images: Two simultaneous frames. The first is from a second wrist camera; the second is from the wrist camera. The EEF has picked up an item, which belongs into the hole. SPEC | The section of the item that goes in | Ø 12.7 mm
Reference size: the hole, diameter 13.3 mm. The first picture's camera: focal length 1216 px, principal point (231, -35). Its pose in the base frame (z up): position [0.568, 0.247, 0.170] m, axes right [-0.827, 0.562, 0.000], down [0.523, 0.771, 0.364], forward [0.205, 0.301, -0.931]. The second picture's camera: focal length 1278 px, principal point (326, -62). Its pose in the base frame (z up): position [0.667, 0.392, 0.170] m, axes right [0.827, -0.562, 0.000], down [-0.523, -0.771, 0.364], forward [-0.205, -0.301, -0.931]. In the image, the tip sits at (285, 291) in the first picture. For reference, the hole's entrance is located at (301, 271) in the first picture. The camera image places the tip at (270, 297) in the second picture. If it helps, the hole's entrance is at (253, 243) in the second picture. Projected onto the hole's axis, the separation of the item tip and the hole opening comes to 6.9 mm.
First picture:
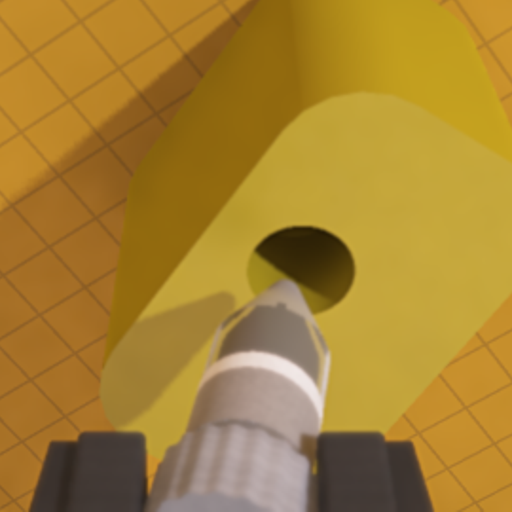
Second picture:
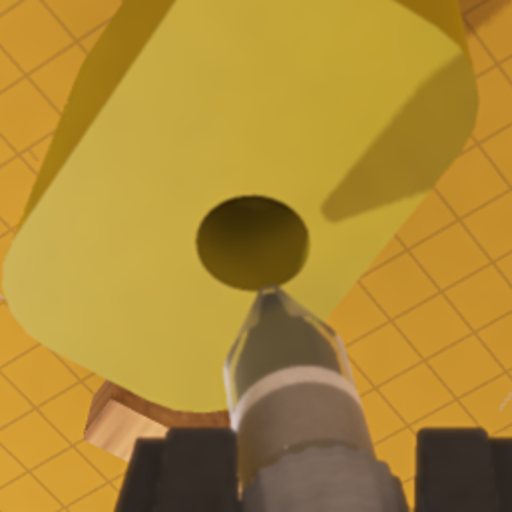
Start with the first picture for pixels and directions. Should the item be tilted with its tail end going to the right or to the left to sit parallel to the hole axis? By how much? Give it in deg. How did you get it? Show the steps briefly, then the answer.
Tip at (285, 291)
30 mm back along its center line: (241, 483)
If it were straight, that would be at (298, 488)
The difference has a component of 56.2 px to the left
At about 10.71 px/mm, that's 56.2 / 10.71 = 5.2 mm
Its tail end leans asin(5.2 / 30) = 10° that way, so its tip points to the right
Final answer: right, 10°

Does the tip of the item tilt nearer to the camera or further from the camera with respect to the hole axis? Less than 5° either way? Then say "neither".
neither

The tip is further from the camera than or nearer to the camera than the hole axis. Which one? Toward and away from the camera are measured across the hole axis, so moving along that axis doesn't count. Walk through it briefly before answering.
The first picture: tip at (285, 291), hole at (301, 271)
The second picture: tip at (270, 297), hole at (253, 243)
Let g be the gap along the axis, d the offset away from the first picture's camera, and s the offset to the right in the first picture
s ≈ -2.1 mm
In the first picture it looks 2.1 mm out along the axis: 0.58 g + 0.81 d + 0.01 s = 2.1
In the second picture it looks 5.6 mm out along the axis: 0.57 g - 0.81 d + 0.15 s = 5.6
Solving: g = 7.0 mm, d = -2.4 mm
Final answer: nearer

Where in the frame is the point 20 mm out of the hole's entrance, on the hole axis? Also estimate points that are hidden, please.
(311, 383)

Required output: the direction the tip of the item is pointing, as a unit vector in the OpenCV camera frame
[0.18, -0.35, 0.92]

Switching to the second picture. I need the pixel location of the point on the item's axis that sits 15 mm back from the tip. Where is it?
(290, 389)

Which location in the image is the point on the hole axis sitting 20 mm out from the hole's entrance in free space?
(242, 360)

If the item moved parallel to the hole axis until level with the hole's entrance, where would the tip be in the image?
(272, 259)

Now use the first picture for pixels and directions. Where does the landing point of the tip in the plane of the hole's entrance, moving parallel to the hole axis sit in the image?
(282, 256)

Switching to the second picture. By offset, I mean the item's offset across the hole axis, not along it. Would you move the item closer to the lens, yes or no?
Yes

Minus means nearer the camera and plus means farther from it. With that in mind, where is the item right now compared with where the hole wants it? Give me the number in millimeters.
+2.0 mm
